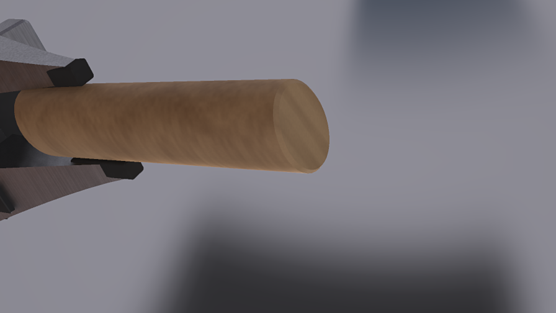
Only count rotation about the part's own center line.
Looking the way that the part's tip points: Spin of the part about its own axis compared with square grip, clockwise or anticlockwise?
Clockwise
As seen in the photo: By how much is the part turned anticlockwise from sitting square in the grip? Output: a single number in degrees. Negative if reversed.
20
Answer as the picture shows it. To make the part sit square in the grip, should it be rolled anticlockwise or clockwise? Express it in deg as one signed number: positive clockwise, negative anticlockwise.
20
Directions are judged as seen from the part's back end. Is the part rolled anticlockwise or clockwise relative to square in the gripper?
Clockwise
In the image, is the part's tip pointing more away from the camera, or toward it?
Toward
